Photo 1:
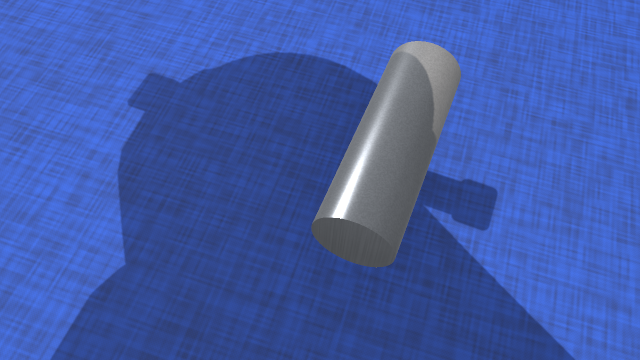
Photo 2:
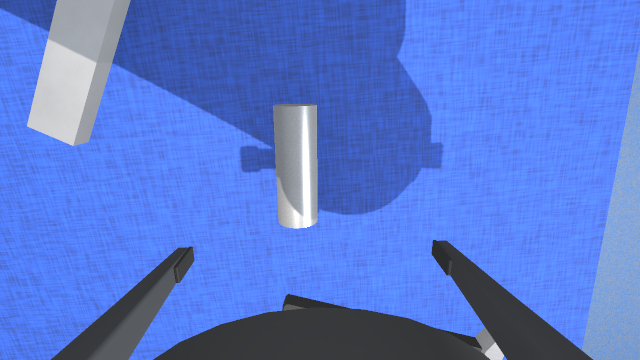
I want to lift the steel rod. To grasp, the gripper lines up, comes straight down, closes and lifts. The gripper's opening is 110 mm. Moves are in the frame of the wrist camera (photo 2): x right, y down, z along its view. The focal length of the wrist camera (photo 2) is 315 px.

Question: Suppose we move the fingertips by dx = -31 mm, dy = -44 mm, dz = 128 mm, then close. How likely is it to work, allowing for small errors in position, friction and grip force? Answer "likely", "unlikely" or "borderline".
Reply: borderline

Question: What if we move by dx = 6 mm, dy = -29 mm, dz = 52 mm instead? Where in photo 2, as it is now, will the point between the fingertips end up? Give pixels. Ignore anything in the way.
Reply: (325, 185)

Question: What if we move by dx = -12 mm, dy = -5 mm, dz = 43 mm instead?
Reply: (294, 225)

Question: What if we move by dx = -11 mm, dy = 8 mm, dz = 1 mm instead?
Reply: (290, 266)
